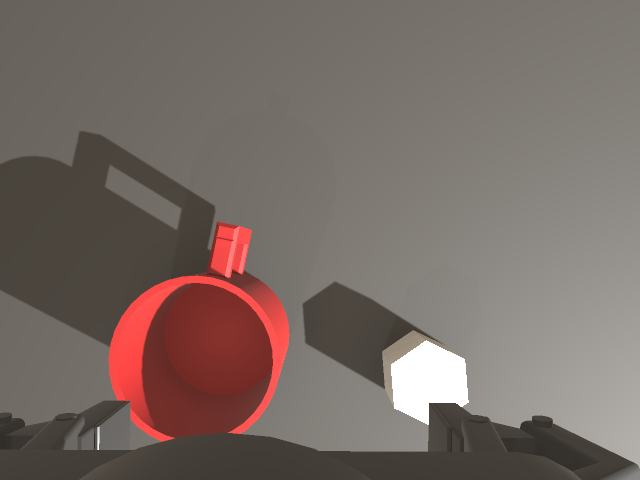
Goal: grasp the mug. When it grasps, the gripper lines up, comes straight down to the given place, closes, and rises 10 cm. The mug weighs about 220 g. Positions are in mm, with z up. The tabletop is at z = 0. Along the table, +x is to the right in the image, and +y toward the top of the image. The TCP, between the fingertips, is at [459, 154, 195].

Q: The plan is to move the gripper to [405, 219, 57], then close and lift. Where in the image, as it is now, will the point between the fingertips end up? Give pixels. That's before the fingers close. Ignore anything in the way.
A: [197, 223]

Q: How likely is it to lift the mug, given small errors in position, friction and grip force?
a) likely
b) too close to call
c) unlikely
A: a
